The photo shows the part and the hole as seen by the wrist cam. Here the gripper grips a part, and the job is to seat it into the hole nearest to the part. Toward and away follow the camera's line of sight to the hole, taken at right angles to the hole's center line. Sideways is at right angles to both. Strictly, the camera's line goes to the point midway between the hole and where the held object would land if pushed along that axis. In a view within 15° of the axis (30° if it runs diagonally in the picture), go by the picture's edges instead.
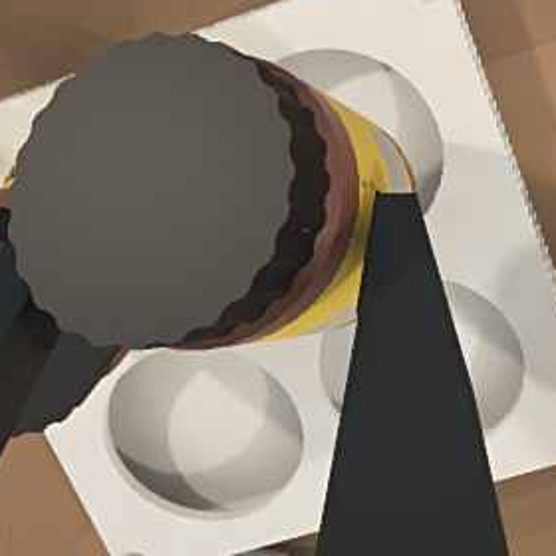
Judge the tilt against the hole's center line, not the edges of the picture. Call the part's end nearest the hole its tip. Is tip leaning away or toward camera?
away
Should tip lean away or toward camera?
toward
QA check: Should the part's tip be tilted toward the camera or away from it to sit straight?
The tip should be tilted 21° toward the camera.
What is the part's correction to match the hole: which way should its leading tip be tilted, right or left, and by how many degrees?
Left, 23 degrees
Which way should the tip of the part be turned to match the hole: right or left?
Left
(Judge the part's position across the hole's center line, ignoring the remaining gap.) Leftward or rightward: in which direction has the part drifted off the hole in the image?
Rightward
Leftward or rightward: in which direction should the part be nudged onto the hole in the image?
Leftward
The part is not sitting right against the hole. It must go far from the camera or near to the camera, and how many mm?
Near to the camera, by 2 mm.
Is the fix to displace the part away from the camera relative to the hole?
No
